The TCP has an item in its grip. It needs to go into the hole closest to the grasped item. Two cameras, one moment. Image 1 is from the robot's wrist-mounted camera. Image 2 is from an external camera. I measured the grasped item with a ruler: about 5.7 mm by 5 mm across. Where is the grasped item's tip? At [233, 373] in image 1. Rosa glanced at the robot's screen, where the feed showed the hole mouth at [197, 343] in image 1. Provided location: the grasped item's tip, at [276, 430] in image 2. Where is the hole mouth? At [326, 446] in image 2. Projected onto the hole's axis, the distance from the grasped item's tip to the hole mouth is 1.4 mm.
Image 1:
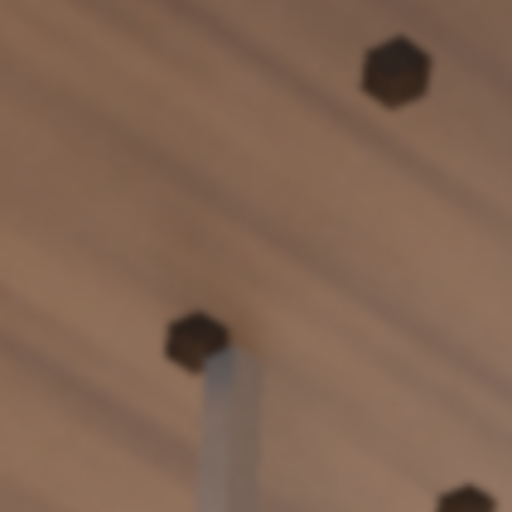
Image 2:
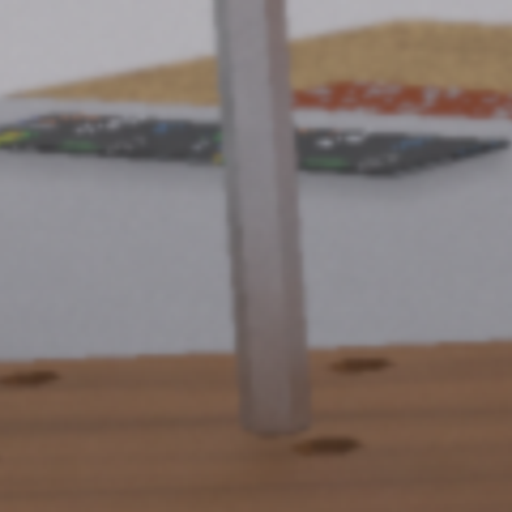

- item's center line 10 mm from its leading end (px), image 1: [230, 431]
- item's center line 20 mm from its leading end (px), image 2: [260, 178]
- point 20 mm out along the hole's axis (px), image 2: [307, 195]
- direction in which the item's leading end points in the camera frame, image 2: [0.07, 1.00, 0.07]
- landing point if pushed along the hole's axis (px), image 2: [278, 448]
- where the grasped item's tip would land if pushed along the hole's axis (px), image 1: [233, 365]

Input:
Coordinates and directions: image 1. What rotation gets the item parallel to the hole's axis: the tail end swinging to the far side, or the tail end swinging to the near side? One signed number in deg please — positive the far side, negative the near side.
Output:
-1

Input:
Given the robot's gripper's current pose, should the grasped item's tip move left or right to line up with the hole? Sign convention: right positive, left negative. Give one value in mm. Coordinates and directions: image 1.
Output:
-3

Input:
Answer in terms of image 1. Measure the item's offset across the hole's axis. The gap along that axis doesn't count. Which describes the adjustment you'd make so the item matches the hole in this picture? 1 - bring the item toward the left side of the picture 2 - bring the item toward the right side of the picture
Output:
1

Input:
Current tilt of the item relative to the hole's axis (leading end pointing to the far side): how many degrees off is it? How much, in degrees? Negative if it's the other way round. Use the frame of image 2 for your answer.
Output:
-1
